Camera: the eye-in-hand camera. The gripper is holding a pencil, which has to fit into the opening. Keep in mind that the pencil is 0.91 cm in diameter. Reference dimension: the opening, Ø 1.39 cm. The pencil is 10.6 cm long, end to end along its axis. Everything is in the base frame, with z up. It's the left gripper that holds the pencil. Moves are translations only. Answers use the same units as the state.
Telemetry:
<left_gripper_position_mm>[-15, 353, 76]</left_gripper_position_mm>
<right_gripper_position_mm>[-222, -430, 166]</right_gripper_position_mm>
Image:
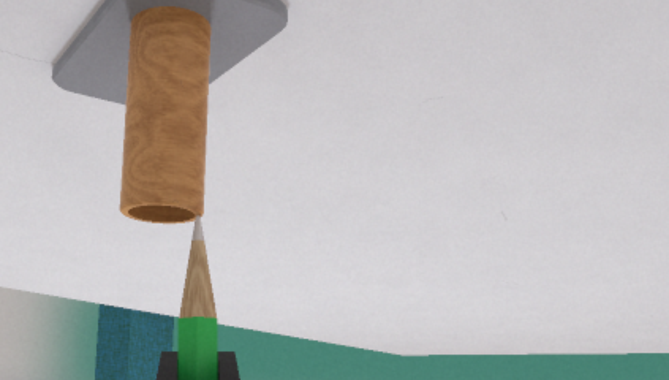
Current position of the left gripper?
[-15, 353, 76]
